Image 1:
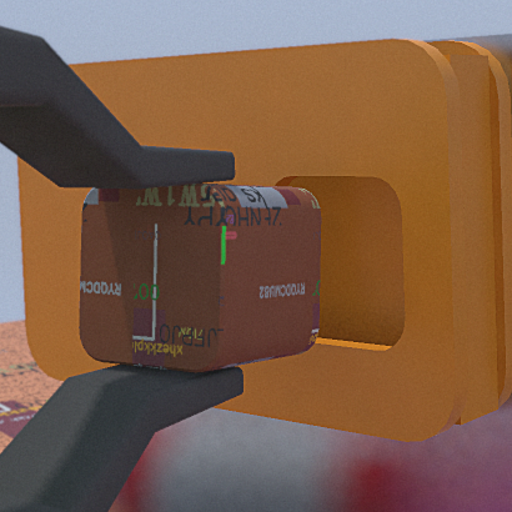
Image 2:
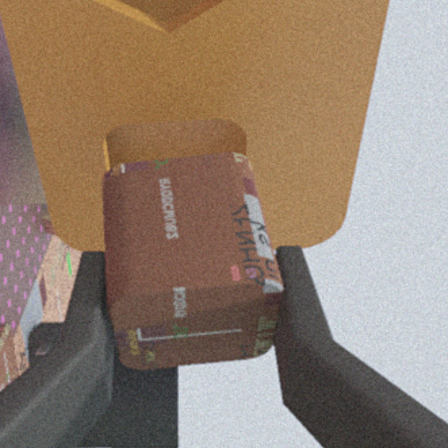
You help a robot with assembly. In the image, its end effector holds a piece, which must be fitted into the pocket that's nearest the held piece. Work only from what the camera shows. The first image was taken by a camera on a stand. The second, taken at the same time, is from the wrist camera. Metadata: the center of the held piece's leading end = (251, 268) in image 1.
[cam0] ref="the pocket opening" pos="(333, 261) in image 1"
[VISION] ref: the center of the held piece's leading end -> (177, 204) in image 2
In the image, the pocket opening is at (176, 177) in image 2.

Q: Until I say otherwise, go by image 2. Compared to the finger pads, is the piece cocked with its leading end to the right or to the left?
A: Left
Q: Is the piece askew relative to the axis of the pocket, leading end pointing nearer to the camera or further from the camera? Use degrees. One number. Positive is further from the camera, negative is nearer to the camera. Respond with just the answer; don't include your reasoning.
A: -8
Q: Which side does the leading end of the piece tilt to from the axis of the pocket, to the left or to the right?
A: Left
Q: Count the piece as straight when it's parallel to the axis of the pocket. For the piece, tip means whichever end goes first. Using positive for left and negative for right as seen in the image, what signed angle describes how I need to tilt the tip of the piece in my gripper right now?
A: -6°
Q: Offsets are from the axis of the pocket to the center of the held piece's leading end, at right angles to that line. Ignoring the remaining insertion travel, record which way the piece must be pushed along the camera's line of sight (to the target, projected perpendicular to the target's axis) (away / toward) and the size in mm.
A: Away, 6.5 mm
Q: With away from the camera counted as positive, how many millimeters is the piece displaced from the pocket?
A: -6.5 mm
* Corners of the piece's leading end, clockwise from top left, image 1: (190, 188), (320, 190), (317, 353), (187, 341)
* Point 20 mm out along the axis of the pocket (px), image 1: (266, 274)
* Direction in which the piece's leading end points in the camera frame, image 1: [0.51, 0.03, 0.86]
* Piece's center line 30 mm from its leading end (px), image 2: (195, 326)
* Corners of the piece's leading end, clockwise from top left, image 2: (101, 165), (249, 149), (242, 237), (116, 250)
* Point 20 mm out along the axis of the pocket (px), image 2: (177, 235)
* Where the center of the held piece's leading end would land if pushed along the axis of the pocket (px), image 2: (176, 156)
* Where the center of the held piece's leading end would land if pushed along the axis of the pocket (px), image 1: (308, 257)
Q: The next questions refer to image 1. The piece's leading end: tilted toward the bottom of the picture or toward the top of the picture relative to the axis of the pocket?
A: Down
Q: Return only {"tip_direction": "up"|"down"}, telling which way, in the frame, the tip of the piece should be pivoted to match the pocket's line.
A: {"tip_direction": "up"}
